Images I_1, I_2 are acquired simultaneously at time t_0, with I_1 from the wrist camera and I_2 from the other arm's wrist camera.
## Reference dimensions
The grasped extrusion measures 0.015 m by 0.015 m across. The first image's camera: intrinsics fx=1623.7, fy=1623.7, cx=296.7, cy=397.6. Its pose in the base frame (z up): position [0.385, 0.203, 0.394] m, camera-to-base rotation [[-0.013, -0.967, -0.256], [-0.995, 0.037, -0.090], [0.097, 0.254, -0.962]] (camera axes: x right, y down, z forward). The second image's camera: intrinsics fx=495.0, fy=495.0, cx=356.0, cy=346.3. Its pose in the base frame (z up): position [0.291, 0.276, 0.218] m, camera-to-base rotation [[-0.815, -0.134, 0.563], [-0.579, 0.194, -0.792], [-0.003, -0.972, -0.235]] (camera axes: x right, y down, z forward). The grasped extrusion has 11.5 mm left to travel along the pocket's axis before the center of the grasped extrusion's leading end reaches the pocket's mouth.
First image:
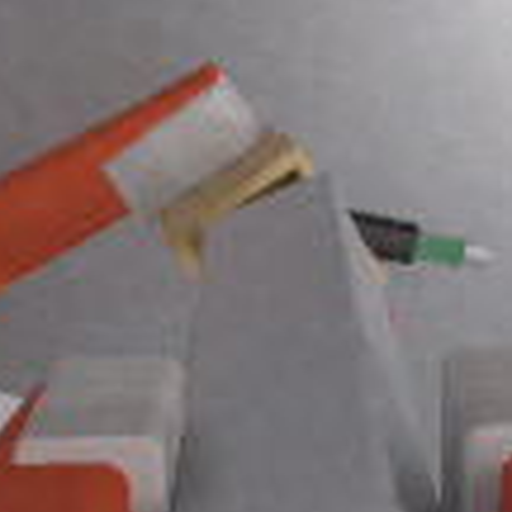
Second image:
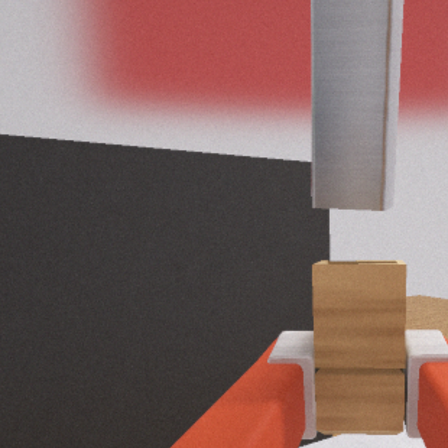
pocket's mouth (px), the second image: (360, 262)
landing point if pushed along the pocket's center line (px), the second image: (354, 262)
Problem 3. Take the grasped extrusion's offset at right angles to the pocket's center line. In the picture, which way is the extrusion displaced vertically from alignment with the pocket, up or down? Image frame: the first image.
Up
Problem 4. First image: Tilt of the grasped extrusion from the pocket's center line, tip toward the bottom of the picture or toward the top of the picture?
up
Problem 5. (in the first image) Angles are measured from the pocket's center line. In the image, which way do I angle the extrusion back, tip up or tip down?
Tip down
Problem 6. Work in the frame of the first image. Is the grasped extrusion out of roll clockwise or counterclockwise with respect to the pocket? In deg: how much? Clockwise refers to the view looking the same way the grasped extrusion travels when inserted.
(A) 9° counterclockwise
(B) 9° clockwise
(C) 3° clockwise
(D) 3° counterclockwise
B
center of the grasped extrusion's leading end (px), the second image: (354, 206)
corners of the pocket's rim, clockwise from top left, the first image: (183, 243), (296, 165), (370, 276), (259, 352)
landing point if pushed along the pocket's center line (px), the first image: (281, 243)
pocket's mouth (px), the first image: (277, 260)
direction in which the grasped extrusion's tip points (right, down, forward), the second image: [-0.03, 0.94, 0.34]
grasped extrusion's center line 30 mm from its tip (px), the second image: (358, 44)
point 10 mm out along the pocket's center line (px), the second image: (360, 214)
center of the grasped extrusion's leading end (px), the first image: (292, 259)
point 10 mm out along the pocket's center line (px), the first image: (287, 274)
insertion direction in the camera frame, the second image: [0.01, 0.98, 0.21]
